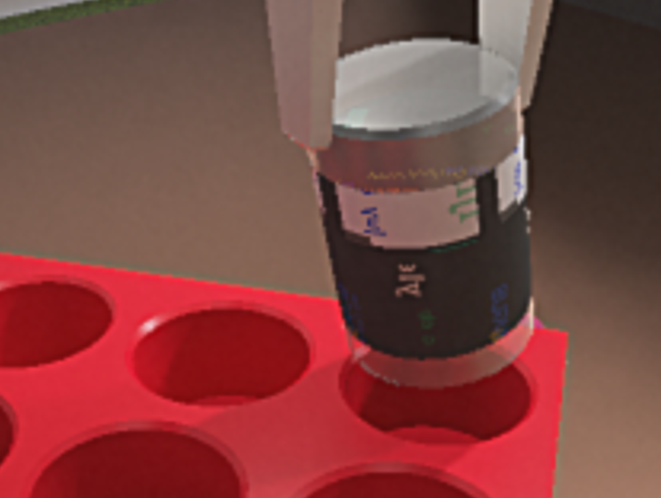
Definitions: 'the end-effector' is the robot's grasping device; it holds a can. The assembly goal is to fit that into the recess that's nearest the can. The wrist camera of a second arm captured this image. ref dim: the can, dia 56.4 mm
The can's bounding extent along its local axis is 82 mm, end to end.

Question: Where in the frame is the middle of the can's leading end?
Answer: (439, 328)

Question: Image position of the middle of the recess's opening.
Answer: (438, 382)

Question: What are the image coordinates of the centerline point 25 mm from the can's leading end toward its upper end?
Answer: (431, 260)

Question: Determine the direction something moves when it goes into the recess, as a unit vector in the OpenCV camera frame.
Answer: [-0.02, 0.86, 0.51]

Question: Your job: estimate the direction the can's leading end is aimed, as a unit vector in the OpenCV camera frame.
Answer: [0.16, 0.78, 0.60]

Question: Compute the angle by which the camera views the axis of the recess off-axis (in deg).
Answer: 55

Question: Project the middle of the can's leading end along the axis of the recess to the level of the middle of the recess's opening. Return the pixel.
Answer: (435, 379)

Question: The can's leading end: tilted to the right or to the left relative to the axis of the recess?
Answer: right

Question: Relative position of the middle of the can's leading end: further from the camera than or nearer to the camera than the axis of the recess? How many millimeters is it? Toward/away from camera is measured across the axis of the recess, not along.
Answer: 1.5 mm further

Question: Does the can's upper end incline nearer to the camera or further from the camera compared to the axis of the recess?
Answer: nearer

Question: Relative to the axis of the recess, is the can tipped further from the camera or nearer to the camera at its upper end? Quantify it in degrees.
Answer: 8 deg nearer
